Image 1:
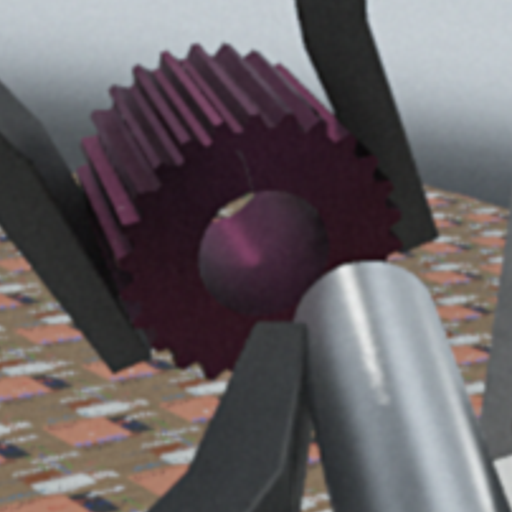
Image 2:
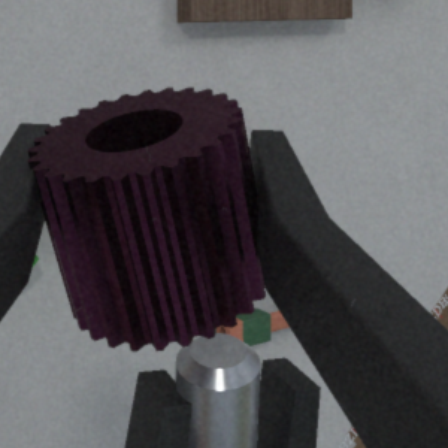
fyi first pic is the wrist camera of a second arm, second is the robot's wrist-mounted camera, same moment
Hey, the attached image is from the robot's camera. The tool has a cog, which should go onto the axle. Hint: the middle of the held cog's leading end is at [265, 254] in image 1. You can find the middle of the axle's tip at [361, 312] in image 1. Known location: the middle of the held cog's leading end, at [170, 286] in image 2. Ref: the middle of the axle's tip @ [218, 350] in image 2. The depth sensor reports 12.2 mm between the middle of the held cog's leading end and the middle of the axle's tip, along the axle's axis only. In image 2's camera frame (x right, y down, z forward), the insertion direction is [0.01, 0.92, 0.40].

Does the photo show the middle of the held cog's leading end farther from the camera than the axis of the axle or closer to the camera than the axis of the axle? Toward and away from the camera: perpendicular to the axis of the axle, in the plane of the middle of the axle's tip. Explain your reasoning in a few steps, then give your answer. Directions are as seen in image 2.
Image 2: leading end at [170, 286], axle at [218, 350]
Image 1: leading end at [265, 254], axle at [361, 312]
Let g be the gap along the axis, d the offset away from image 2's camera, and s the offset to the right in image 2
s ≈ -6.6 mm
In image 2 it looks 8.0 mm out along the axis: 0.79 g + 0.61 d + 0.02 s = 8.0
In image 1 it looks 7.6 mm out along the axis: 0.54 g - 0.83 d + 0.16 s = 7.6
Solving: g = 12.2 mm, d = -2.5 mm
Answer: Closer
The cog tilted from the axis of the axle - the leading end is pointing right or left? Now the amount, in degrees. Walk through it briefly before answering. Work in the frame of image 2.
Leading end at [170, 286]
20 mm back along its center line: [139, 152]
If it were straight, that would be at [170, 149]
The difference has a component of 31.0 px left
At about 8.06 px/mm, that's 31.0 / 8.06 = 3.8 mm
Its back end leans asin(3.8 / 20) = 11° that way, so its leading end points right
Answer: 11° right
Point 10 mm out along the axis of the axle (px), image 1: [344, 256]
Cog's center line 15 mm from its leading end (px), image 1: [225, 195]
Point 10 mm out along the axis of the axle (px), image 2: [219, 290]
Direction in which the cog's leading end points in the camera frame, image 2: [0.21, 0.90, 0.38]
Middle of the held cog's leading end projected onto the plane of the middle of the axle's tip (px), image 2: [171, 360]
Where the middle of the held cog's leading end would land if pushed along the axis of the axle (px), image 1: [279, 324]
